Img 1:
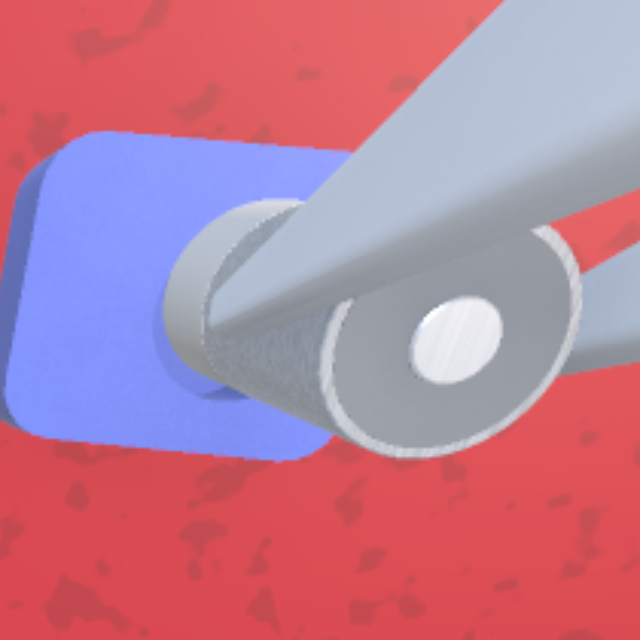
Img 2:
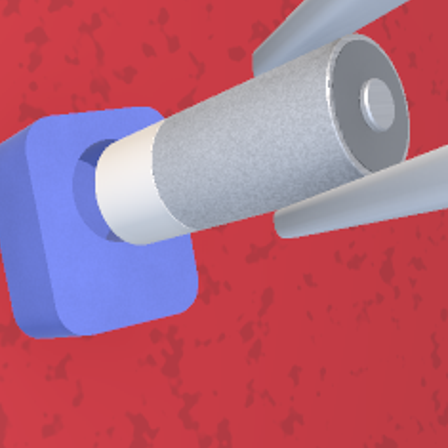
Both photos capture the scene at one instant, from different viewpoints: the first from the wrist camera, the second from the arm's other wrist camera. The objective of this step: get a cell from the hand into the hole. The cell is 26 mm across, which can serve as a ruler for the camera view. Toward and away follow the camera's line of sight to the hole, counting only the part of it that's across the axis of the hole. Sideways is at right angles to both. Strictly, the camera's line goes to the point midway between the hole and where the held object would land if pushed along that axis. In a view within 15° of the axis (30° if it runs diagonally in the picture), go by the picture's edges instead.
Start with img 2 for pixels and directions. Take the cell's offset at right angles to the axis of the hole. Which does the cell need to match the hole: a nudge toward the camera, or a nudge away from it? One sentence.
It needs a nudge away from the camera.
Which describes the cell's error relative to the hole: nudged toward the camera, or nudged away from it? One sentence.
It's nudged toward the camera.
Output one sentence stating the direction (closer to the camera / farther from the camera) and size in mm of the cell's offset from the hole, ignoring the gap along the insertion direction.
The cell is 3.2 mm closer to the camera.
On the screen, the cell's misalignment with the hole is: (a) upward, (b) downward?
(b) downward
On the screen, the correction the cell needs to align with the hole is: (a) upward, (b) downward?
(a) upward
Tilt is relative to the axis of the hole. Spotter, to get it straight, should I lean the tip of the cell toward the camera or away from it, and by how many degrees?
Away from the camera, 8°
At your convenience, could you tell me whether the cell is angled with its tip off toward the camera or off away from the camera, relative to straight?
Toward
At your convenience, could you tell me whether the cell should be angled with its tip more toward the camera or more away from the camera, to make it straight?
Away
